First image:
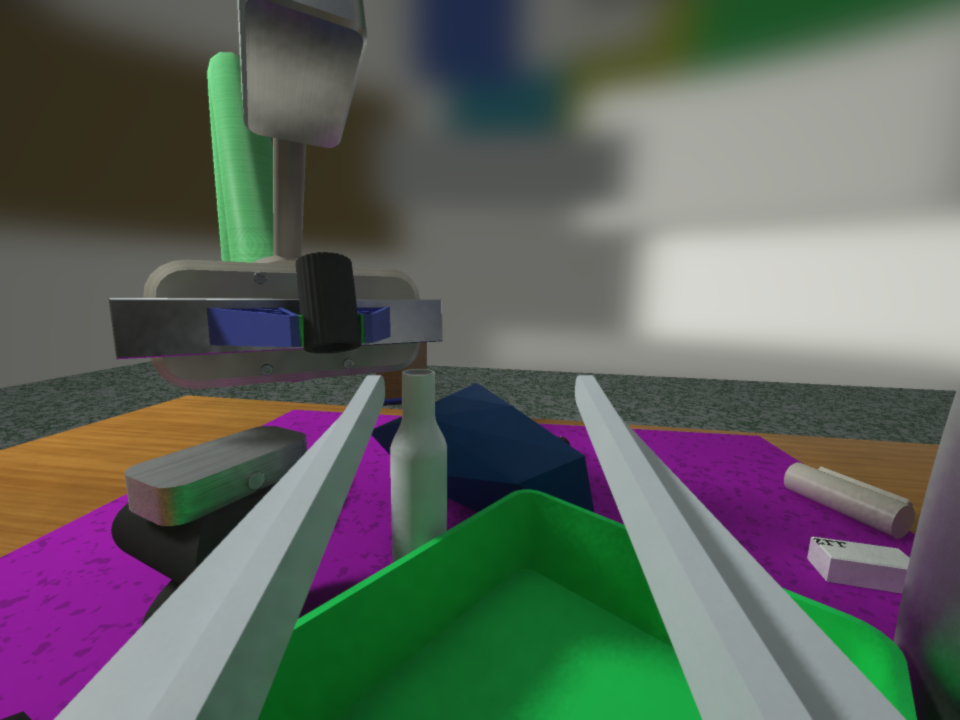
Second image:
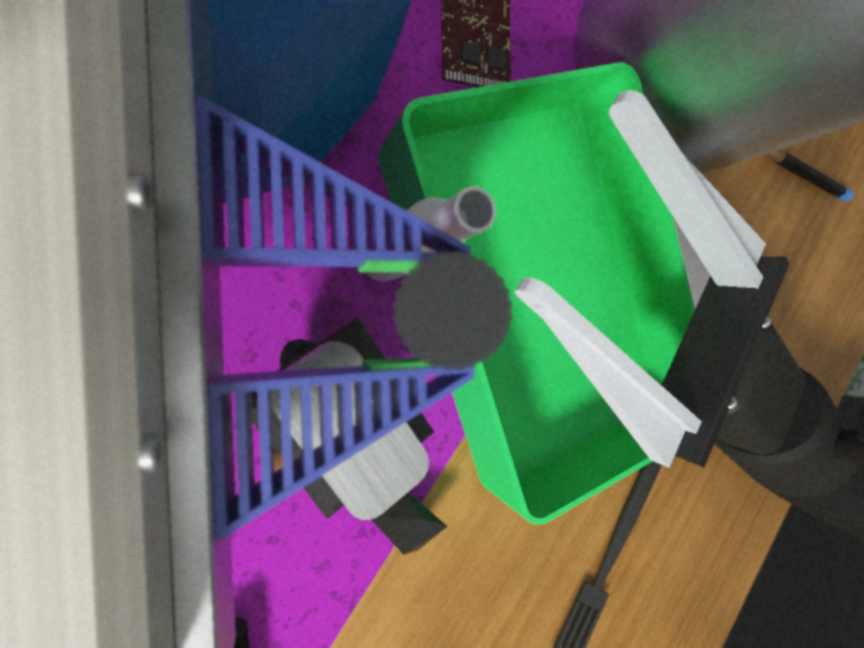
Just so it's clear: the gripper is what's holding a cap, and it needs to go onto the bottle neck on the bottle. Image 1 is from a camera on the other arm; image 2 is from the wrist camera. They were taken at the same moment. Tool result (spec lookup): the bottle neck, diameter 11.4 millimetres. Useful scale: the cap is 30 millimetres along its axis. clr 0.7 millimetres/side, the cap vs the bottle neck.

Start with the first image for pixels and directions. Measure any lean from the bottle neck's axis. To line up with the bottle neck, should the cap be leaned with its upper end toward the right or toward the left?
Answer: Its upper end should be leaned toward the right.
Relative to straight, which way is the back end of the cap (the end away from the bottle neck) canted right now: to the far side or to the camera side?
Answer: Far side
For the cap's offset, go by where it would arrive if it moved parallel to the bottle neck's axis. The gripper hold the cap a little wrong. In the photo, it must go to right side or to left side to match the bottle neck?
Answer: Right side
